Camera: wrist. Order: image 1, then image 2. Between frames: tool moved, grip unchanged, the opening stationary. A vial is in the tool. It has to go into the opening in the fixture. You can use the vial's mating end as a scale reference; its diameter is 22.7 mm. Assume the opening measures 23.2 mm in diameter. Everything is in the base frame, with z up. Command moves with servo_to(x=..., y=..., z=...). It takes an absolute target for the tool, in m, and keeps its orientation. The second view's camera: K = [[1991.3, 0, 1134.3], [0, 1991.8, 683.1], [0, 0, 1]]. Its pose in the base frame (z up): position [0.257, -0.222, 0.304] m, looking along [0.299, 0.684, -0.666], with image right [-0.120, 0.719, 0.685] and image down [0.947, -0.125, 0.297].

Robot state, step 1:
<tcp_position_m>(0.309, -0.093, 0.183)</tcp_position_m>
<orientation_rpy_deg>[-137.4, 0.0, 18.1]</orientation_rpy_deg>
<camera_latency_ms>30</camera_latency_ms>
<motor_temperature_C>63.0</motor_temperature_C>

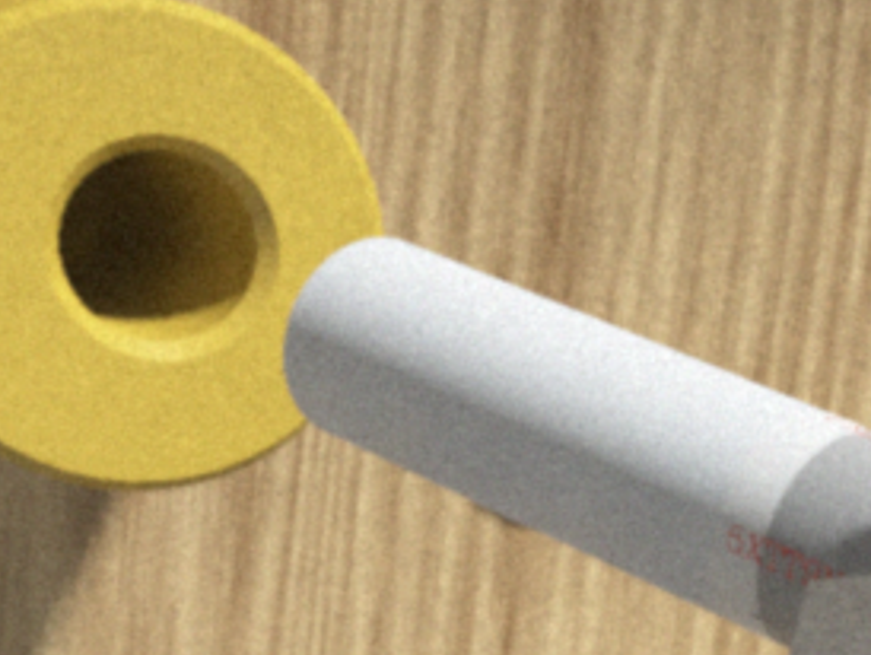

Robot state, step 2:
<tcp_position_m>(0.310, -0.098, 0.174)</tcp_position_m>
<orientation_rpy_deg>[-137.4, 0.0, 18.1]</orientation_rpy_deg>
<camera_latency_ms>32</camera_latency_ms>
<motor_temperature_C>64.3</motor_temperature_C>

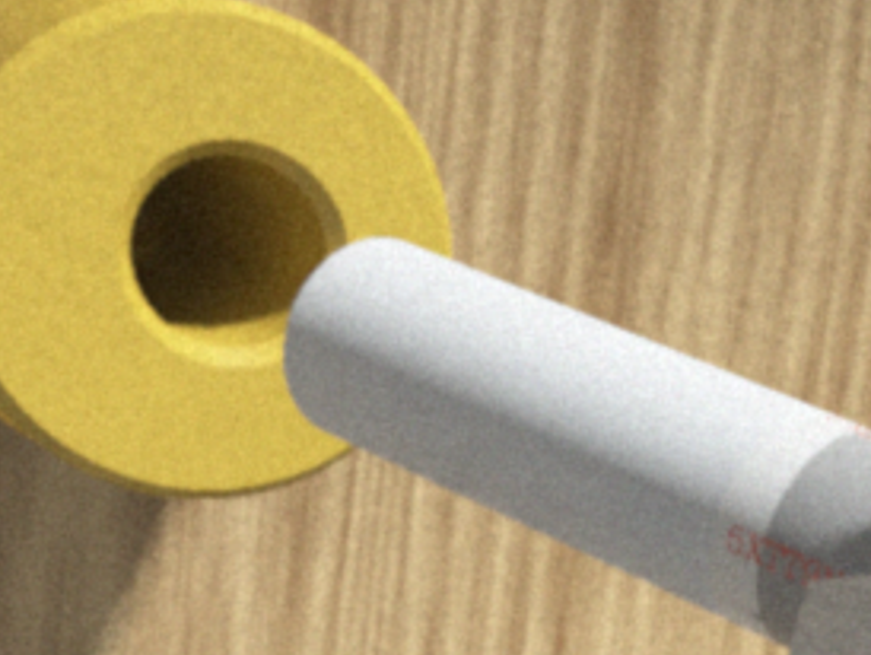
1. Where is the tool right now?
(0.310, -0.098, 0.174)
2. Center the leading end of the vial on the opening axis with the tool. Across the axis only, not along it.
servo_to(x=0.306, y=-0.100, z=0.174)
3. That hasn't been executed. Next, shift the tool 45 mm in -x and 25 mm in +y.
servo_to(x=0.265, y=-0.073, z=0.174)
